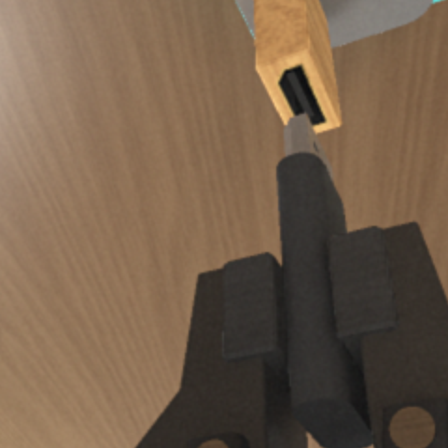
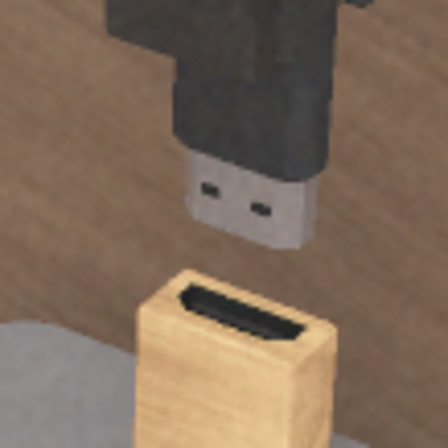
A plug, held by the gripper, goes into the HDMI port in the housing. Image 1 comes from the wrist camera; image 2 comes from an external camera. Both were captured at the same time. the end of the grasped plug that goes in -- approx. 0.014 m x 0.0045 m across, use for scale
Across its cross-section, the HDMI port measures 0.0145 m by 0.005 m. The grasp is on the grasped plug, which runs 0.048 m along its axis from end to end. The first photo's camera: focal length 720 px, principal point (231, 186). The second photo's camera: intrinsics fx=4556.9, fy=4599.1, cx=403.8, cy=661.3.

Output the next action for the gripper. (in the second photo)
It's lined up and straight, so slide it straight in.
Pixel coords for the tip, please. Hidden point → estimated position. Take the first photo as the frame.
(306, 144)
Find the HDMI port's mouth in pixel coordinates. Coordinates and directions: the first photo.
(301, 98)
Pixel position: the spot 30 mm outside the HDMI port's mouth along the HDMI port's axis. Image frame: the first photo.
(314, 237)
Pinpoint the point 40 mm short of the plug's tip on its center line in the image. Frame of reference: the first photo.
(329, 369)
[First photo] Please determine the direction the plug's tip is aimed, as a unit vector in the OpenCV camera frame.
[-0.01, -0.76, 0.65]
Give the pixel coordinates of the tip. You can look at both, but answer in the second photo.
(245, 226)
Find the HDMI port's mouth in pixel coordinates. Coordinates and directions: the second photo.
(238, 315)
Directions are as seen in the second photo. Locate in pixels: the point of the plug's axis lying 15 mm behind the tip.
(252, 98)
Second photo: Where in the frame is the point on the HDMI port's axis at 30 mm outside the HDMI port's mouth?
(251, 62)
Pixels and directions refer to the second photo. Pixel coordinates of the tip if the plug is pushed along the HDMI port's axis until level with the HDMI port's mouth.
(240, 315)
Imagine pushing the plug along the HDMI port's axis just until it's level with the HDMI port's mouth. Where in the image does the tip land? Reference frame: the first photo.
(301, 99)
